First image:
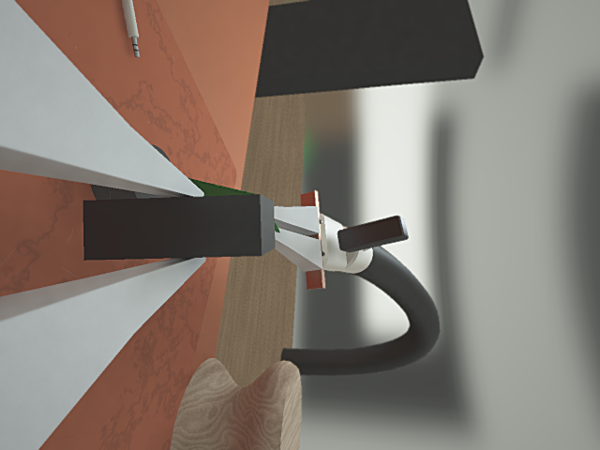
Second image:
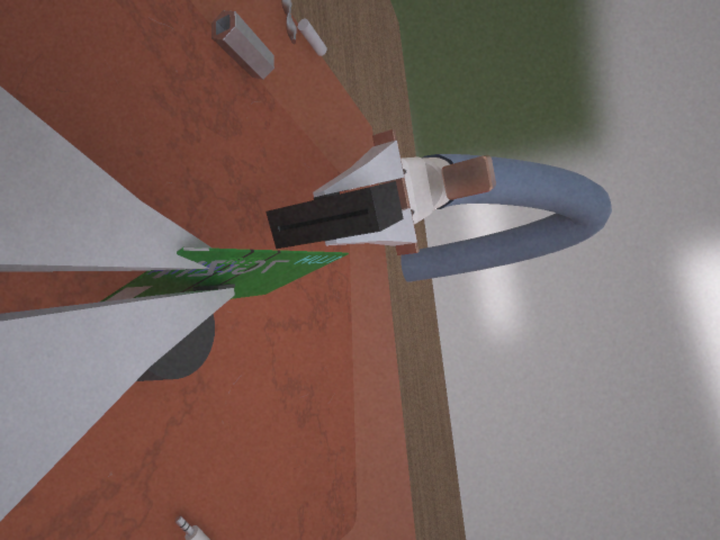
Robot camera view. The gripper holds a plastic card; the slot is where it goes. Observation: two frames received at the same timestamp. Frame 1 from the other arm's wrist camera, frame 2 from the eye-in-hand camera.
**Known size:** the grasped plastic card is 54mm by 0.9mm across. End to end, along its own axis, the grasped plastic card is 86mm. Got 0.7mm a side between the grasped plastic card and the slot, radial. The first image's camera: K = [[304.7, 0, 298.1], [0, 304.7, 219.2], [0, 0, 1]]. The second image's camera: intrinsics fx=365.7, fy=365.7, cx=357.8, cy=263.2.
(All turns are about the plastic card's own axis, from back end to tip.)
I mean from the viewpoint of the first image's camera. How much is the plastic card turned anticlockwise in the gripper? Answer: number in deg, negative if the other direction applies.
-18.7

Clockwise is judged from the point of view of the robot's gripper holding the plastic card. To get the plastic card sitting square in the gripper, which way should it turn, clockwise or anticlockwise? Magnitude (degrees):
Clockwise, 18.7 degrees

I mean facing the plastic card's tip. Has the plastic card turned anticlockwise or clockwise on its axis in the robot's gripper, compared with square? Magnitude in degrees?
Clockwise, 18.7 degrees

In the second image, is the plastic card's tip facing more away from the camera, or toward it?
Away
